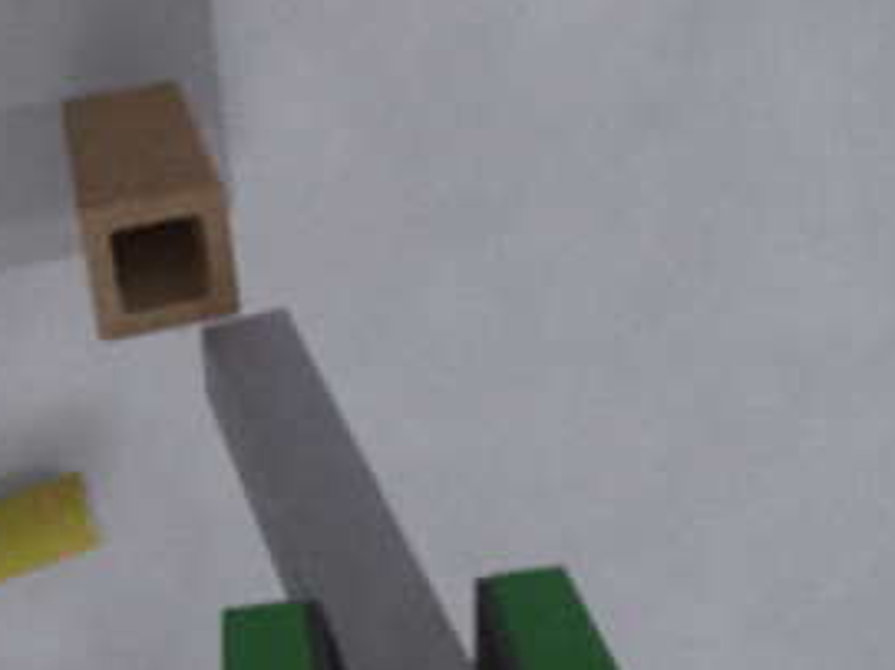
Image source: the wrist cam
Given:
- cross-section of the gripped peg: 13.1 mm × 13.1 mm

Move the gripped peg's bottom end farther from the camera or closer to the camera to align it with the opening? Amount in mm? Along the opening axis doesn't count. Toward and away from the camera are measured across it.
closer, 15.1 mm

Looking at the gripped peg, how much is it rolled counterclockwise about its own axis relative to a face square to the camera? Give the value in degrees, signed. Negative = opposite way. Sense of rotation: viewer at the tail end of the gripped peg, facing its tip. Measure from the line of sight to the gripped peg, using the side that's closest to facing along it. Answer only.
-16

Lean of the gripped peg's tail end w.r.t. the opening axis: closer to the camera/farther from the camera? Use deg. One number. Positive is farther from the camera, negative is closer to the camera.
10

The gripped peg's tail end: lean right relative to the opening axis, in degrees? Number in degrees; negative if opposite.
4
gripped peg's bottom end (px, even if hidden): (245,350)
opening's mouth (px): (161,264)
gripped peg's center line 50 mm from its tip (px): (372,627)
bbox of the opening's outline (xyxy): [107, 212, 214, 316]
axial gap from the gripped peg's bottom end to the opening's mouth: 4.4 mm
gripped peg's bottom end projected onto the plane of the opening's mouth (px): (240,335)
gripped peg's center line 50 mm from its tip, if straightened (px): (328,581)
